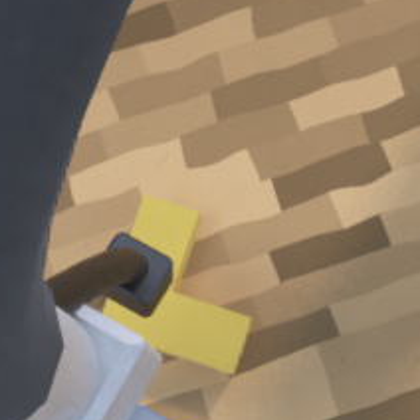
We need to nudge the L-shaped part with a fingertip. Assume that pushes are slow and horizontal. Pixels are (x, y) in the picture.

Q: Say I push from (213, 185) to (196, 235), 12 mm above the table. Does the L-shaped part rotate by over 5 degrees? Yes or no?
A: No
